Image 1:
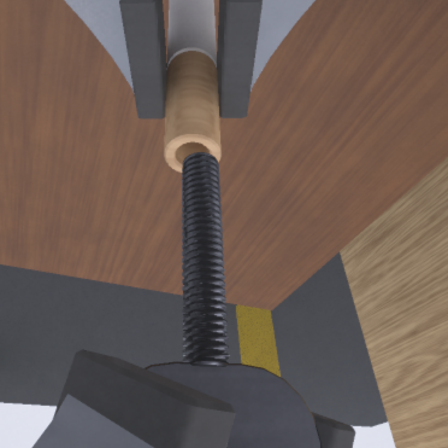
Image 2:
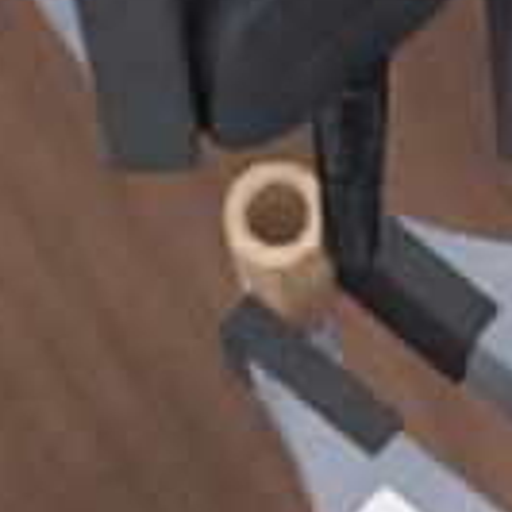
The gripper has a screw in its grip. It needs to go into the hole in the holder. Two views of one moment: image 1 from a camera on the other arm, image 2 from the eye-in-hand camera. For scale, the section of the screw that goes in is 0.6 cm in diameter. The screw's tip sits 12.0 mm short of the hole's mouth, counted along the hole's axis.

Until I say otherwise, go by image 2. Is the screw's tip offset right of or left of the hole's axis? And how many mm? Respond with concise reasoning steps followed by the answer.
Tip at (351, 242), hole at (277, 212)
Gap along the axis ≈ 12.0 mm
Pushed straight in, it lands at (352, 289)
Its miss has a component of 67.3 px right
Scale that way ≈ 9.45 px/mm
Offset = 67.3 / 9.45 = 7.1 mm
Answer: 7.1 mm right
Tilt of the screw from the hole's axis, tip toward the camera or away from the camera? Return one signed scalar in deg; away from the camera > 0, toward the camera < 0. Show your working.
If it were straight, the screw would be seen about 23° from end-on
It's seen about 22° from end-on
Its tail end leans 23 - 22 = 1° toward the camera, so its tip points away from the camera
Answer: 1
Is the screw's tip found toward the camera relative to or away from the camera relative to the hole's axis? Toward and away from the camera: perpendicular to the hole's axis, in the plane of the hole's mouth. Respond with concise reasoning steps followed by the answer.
Image 2: tip at (351, 242), hole at (277, 212)
Image 1: tip at (200, 164), hole at (192, 156)
Let g be the gap along the axis, d the offset away from image 2's camera, and s the offset to the right in image 2
s ≈ 7.1 mm
In image 2 it looks -3.7 mm out along the axis: 0.42 g + 0.91 d - 0.05 s = -3.7
In image 1 it looks 1.1 mm out along the axis: 0.74 g + 0.48 d - 0.47 s = 1.1
Solving: g = 12.0 mm, d = -9.2 mm
Answer: Toward
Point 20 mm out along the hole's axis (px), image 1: (193, 244)
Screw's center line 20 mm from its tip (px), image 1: (203, 277)
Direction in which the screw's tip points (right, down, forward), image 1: [-0.02, -0.90, 0.45]
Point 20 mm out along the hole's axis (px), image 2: (262, 115)
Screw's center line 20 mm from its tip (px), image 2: (349, 141)
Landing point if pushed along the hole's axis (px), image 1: (199, 109)
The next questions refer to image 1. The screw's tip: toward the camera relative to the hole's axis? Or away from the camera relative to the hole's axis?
Toward
